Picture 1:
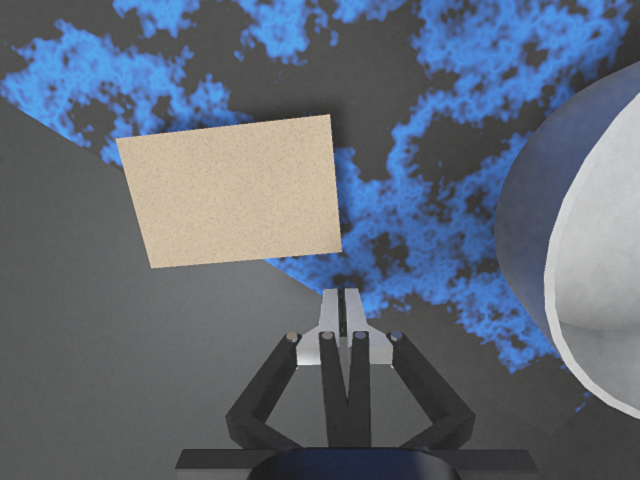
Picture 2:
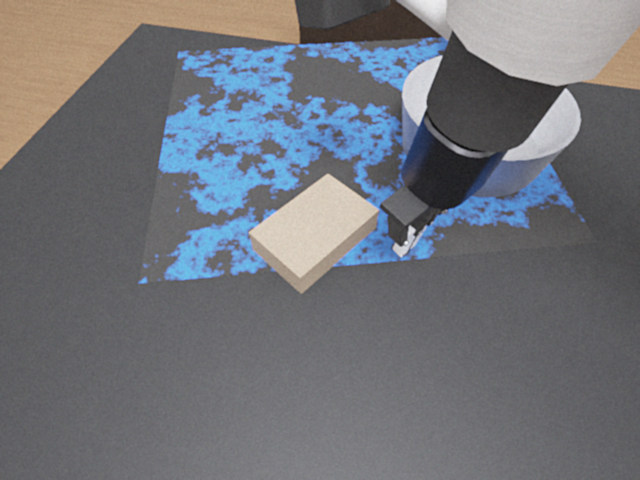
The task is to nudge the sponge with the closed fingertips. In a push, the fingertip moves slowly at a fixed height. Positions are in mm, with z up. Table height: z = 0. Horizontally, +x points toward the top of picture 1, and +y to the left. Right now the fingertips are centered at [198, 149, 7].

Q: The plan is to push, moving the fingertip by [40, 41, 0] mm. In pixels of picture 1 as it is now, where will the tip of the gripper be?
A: [262, 224]

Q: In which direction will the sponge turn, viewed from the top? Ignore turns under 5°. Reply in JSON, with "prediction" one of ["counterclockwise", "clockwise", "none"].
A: {"prediction": "none"}

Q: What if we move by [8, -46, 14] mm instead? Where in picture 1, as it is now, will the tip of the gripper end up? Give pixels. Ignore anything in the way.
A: [436, 296]

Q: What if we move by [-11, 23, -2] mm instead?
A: [300, 311]

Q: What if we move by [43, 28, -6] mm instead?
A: [288, 215]

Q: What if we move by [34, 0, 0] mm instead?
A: [342, 235]
